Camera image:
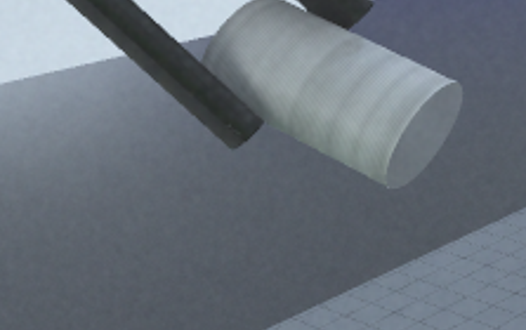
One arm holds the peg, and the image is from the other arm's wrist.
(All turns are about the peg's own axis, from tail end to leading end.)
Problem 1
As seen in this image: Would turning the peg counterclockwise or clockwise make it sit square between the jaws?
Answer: counterclockwise
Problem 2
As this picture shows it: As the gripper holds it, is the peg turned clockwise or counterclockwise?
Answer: clockwise
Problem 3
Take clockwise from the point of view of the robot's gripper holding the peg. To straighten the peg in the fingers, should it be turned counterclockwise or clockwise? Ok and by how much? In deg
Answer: clockwise, 22°
